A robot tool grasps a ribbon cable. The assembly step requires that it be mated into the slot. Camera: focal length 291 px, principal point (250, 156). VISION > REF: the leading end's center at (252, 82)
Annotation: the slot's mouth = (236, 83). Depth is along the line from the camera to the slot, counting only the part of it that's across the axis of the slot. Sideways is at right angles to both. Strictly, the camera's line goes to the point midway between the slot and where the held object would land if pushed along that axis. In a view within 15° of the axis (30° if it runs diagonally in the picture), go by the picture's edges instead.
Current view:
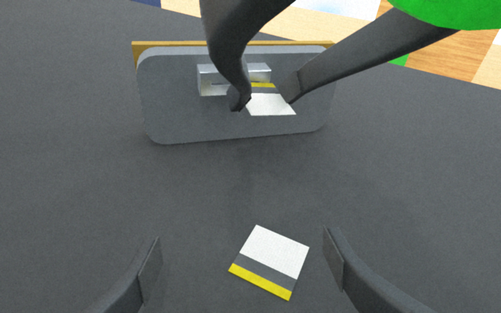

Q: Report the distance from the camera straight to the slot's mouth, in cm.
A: 16.6 cm
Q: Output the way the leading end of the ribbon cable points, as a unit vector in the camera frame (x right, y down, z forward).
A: [-0.40, -0.72, 0.57]
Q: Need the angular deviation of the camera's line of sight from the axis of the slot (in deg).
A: 26°
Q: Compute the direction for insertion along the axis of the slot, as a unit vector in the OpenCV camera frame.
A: [-0.26, -0.59, 0.76]
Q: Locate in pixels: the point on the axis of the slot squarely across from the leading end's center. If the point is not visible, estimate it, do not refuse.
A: (237, 85)
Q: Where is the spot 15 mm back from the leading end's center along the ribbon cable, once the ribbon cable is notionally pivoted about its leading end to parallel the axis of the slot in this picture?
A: (260, 94)
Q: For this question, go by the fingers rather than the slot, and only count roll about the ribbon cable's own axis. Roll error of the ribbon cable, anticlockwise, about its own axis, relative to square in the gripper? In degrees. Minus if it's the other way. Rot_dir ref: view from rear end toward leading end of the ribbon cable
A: -11
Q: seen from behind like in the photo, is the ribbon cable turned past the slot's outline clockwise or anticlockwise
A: clockwise
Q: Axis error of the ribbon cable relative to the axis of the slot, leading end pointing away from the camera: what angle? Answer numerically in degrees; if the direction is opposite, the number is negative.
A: -15
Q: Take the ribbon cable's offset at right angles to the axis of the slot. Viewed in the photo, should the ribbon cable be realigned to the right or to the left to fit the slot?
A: Left
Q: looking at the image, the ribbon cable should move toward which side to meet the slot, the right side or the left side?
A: the left side
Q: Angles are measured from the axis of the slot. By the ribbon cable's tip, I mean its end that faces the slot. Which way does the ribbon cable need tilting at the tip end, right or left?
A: Right
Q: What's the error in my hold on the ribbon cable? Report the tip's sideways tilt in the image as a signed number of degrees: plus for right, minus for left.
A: -2°
